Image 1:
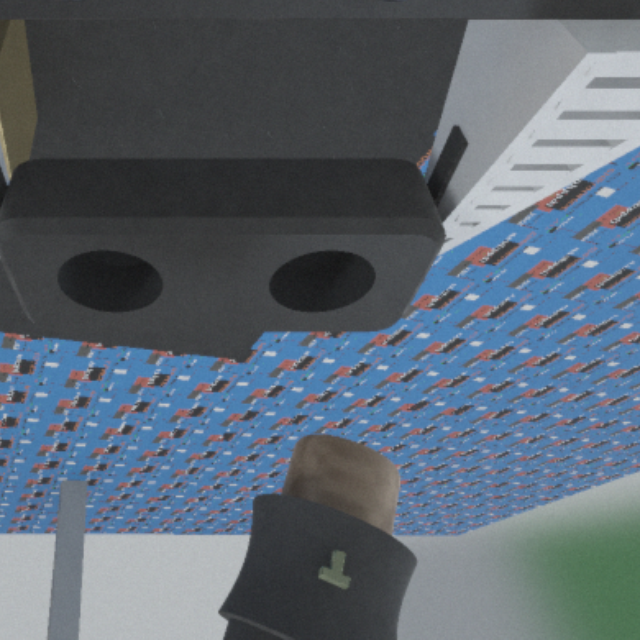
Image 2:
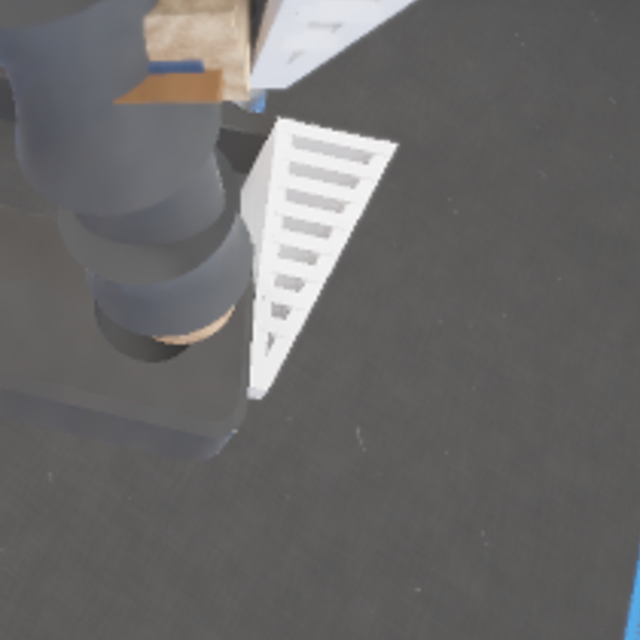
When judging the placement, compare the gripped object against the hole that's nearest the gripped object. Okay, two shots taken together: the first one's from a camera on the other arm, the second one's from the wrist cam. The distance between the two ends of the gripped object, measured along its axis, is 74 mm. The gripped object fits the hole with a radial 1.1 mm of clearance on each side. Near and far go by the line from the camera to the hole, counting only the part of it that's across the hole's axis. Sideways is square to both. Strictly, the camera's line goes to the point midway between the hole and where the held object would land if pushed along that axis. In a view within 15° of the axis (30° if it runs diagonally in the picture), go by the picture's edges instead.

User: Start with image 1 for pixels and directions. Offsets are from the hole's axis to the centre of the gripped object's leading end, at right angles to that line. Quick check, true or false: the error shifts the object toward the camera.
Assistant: False
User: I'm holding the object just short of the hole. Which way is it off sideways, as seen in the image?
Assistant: Left.
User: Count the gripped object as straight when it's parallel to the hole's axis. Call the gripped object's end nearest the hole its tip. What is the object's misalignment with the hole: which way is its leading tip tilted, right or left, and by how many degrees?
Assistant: Right, 22 degrees
